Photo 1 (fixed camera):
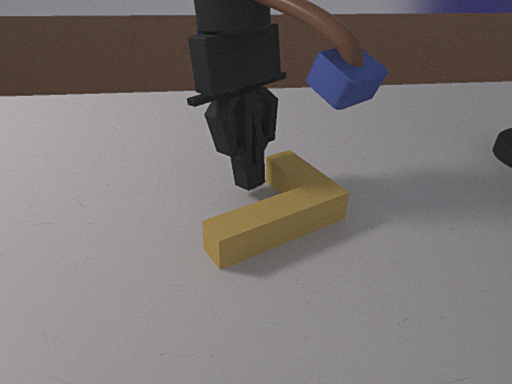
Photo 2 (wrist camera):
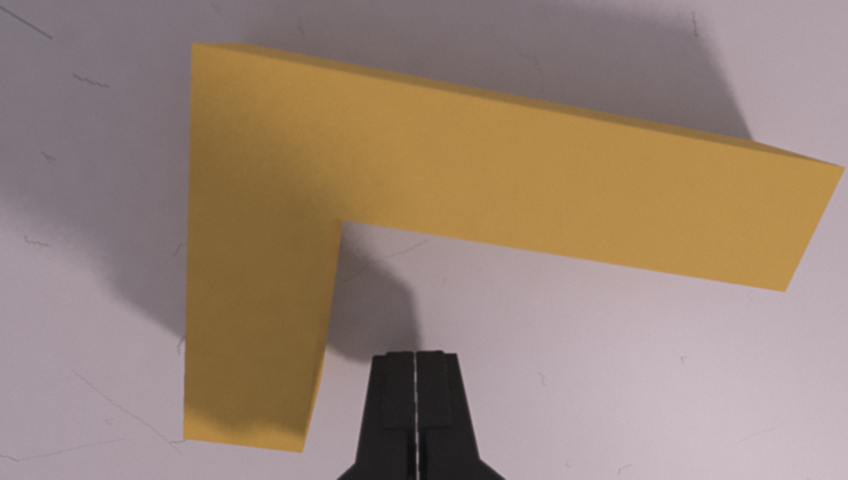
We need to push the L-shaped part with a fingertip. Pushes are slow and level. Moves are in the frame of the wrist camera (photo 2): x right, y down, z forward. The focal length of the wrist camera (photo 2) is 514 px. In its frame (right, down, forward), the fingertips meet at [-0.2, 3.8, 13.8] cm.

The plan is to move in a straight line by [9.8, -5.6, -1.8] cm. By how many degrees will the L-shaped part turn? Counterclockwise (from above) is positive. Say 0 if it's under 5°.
17

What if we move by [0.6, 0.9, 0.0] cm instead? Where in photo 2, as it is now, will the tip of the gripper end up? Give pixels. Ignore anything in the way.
[436, 417]
